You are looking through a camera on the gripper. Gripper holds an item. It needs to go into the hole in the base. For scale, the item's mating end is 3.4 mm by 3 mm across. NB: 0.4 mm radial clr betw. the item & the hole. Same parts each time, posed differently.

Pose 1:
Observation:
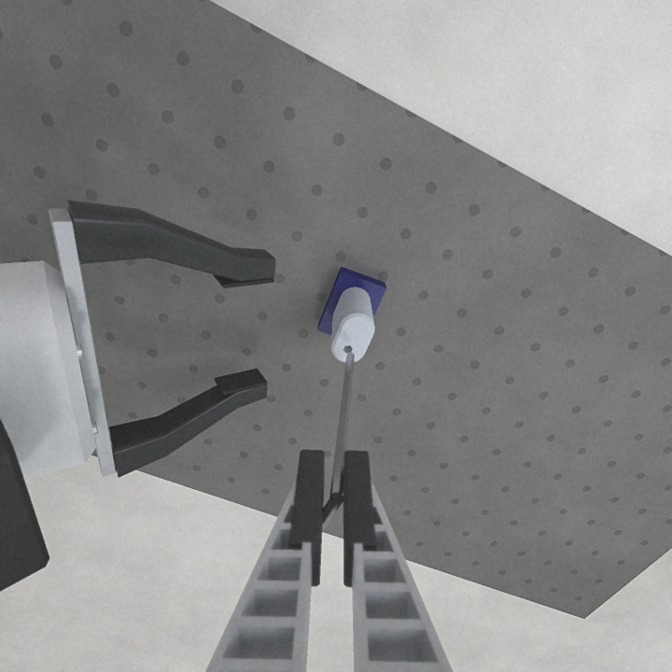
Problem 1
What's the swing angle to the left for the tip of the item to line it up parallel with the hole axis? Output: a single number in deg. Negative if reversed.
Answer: 4
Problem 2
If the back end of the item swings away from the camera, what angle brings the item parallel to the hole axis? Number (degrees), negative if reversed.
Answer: 0
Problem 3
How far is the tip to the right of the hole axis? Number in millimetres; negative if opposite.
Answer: 1.1
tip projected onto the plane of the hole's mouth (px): (350, 347)

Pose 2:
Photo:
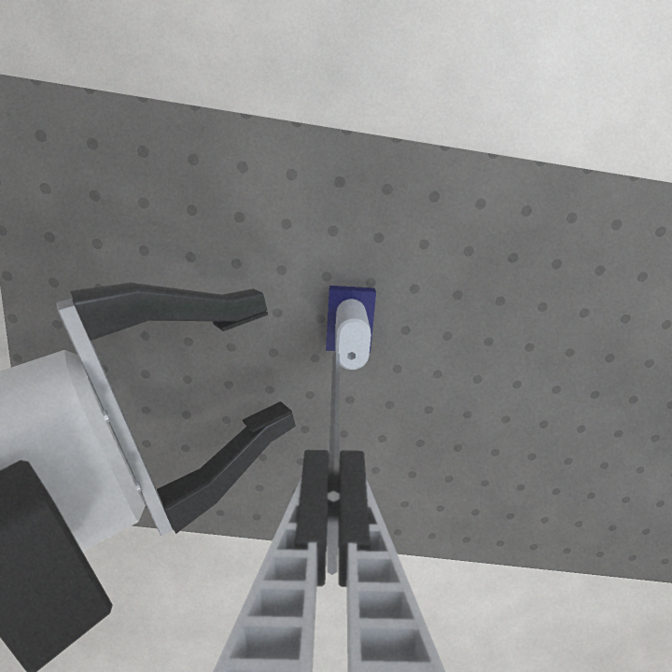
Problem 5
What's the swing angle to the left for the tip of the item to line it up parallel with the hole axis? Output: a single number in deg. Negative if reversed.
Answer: 1
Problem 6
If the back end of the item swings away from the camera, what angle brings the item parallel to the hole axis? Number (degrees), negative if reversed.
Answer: -6
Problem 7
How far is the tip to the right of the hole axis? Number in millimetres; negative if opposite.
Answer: -6.8
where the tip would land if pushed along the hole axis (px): (335, 344)

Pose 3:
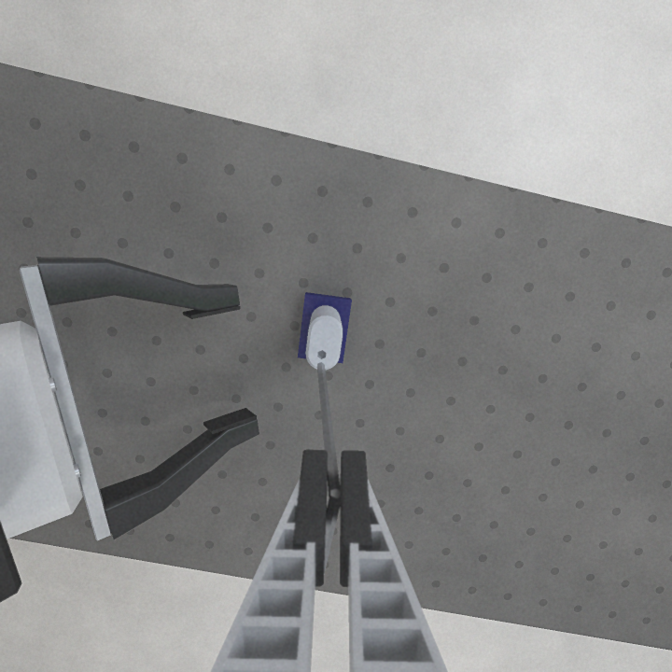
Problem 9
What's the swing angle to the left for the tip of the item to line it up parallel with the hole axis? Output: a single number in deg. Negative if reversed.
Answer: -3
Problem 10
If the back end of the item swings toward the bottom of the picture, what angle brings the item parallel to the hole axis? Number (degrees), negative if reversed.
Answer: -10
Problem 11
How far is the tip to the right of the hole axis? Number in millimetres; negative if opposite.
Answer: -0.5
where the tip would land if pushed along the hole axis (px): (320, 360)

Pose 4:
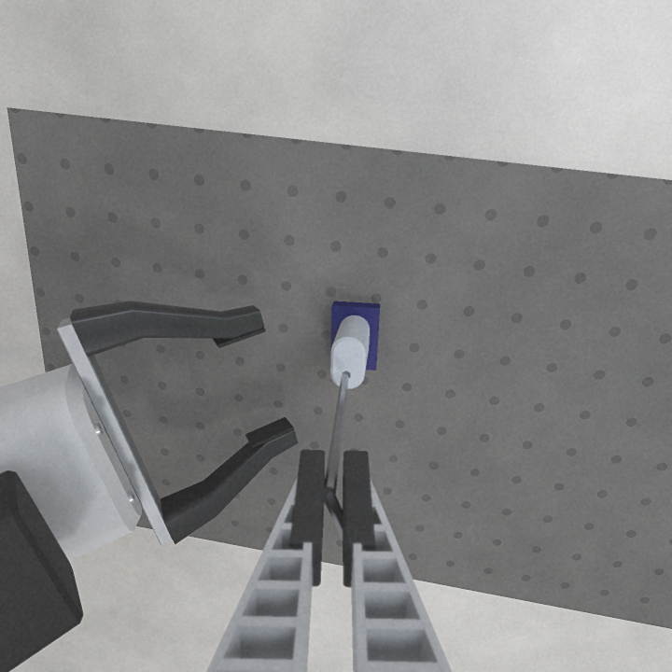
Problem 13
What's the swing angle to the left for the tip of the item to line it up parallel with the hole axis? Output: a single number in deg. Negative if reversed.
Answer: -3
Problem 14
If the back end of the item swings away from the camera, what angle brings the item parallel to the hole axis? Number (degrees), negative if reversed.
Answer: 3
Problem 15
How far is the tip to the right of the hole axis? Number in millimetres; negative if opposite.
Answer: -0.3
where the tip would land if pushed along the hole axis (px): (346, 372)

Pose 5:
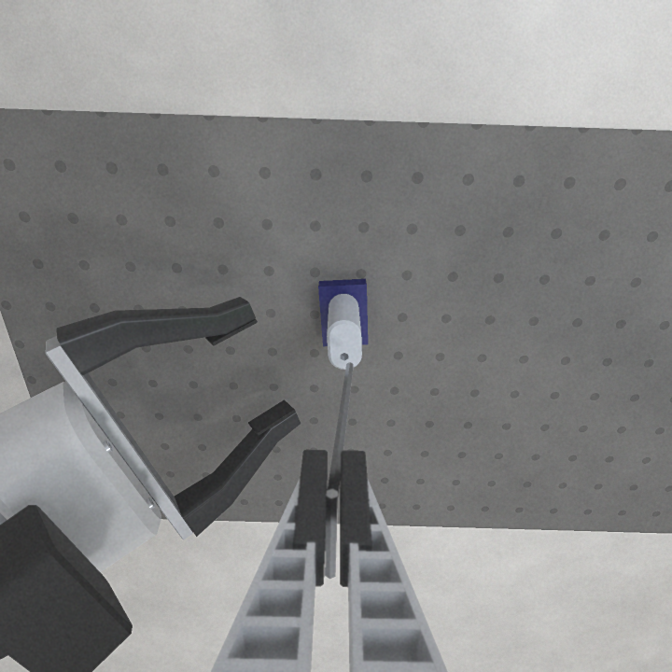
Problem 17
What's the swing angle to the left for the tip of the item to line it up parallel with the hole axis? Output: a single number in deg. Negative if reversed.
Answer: 4
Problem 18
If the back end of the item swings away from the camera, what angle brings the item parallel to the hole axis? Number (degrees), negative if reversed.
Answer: 4
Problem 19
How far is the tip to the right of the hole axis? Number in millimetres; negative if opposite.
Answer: 2.4
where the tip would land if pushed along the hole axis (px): (349, 353)

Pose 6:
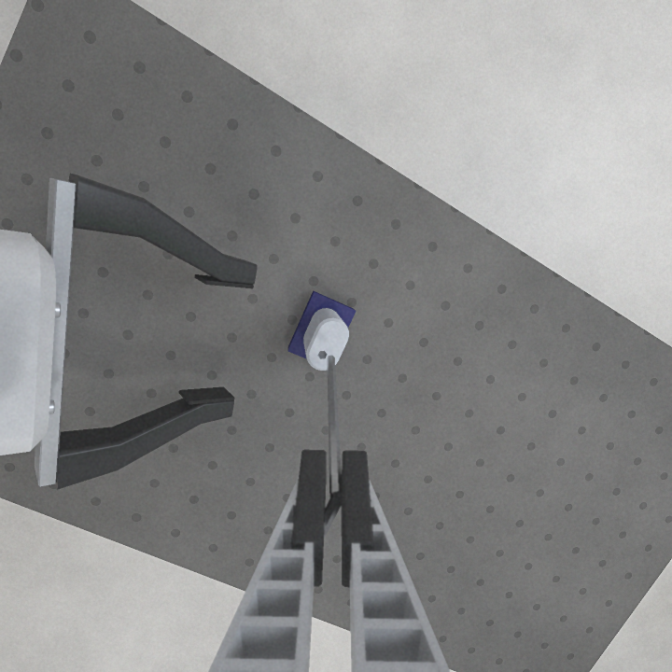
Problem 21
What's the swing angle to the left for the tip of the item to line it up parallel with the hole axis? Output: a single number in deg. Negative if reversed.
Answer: 5
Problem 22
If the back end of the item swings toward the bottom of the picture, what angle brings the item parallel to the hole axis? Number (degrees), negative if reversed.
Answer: -14
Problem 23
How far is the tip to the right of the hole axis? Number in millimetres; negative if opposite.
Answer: 2.7
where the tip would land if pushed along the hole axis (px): (328, 352)

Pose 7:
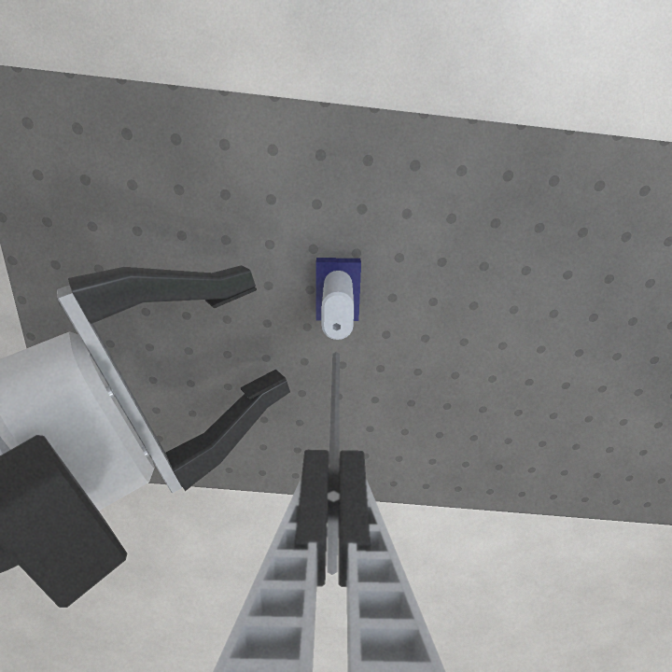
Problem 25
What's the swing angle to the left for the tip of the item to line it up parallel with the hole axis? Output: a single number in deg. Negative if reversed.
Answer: 0
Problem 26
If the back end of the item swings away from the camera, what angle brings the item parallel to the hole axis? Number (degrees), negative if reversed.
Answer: 0
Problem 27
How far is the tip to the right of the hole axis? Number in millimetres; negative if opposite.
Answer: 0.0
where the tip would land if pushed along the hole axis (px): (336, 326)

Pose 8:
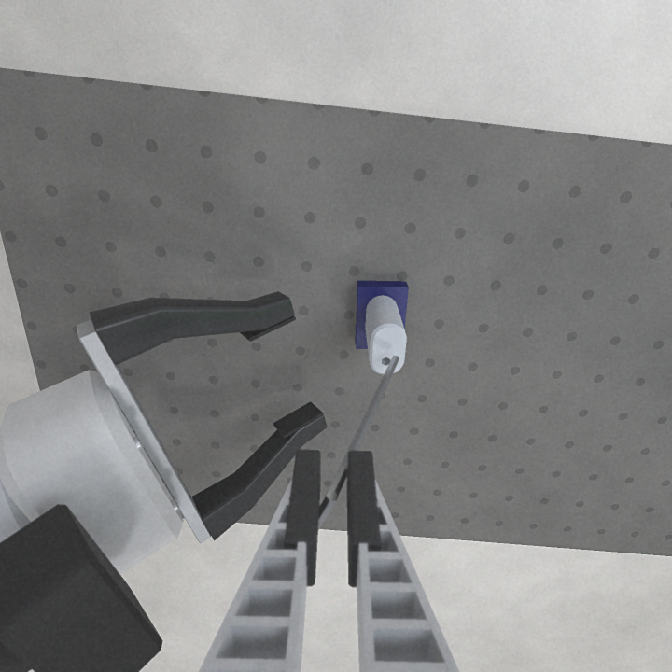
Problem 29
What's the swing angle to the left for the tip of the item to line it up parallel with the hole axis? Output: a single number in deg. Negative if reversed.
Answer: 19
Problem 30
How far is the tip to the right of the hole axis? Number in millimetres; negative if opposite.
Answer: 4.2
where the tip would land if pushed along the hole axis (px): (394, 351)
